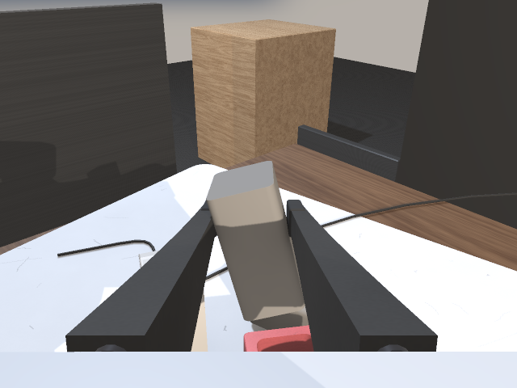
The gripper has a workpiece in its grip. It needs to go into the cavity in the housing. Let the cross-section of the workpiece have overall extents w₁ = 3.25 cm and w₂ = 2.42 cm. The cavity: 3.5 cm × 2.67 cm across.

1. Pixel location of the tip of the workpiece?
[273, 292]
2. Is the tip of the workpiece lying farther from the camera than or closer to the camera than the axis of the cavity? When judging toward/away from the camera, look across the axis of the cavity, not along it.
Farther
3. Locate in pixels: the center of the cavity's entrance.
[292, 367]
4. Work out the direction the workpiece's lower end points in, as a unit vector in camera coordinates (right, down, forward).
[0.25, 0.91, 0.33]
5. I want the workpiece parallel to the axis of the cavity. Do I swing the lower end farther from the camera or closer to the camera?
Farther
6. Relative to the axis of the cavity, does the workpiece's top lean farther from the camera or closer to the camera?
Farther
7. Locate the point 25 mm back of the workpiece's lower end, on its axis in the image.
[258, 238]
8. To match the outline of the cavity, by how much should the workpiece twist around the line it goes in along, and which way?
Anticlockwise, 9°.
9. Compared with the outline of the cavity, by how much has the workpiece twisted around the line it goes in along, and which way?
Clockwise, 9°.
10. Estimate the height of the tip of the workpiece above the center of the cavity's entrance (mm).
31.7
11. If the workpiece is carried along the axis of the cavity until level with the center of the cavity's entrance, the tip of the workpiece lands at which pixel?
[271, 347]
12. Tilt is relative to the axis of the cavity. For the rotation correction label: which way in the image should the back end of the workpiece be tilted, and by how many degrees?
Right, 16°
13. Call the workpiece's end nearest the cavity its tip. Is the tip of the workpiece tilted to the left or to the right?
The tip is tilted to the right.
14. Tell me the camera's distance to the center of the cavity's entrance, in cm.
19.8 cm
